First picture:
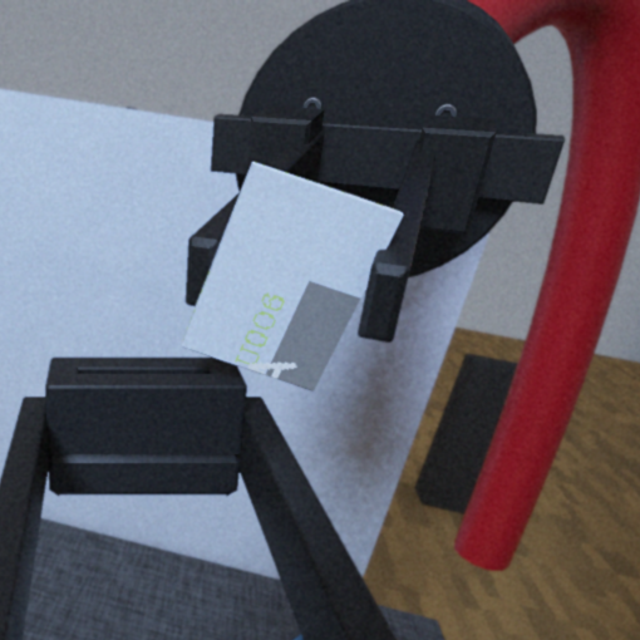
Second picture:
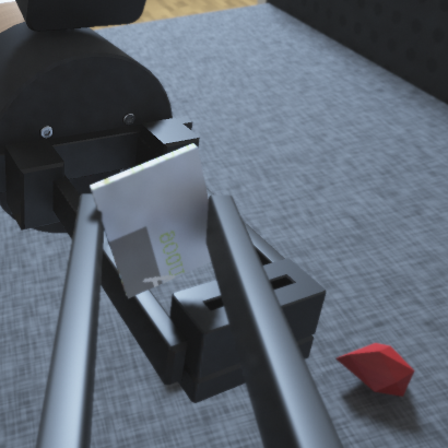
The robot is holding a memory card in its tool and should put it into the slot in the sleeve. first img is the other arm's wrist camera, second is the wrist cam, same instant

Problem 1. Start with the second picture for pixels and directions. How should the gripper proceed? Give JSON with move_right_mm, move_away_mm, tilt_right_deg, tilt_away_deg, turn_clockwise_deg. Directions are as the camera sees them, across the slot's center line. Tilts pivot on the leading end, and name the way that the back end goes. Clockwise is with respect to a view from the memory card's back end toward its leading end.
{"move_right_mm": 18.3, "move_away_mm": 4.9, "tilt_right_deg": 15, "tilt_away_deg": 9, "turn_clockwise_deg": -7}
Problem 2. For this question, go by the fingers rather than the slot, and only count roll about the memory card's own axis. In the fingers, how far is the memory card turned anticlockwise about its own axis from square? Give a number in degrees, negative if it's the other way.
20
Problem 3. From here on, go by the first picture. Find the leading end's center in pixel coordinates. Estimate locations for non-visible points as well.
(246, 367)
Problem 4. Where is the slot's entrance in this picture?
(144, 370)
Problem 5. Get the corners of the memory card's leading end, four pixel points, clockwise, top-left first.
(181, 342), (311, 386), (313, 391), (181, 347)
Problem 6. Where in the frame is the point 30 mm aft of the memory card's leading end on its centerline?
(321, 199)
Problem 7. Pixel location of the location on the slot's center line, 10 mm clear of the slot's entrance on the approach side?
(145, 319)
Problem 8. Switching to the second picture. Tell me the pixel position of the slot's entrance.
(250, 291)
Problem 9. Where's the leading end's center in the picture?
(173, 275)
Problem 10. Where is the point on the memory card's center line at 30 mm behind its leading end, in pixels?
(145, 173)
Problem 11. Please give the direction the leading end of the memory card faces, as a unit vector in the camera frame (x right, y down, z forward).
[0.25, 0.83, 0.49]
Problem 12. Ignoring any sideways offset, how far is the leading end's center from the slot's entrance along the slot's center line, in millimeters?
4 mm
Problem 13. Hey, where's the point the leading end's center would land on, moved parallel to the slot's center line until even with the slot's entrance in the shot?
(171, 289)
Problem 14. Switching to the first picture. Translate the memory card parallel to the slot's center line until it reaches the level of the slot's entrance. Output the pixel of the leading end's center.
(244, 388)
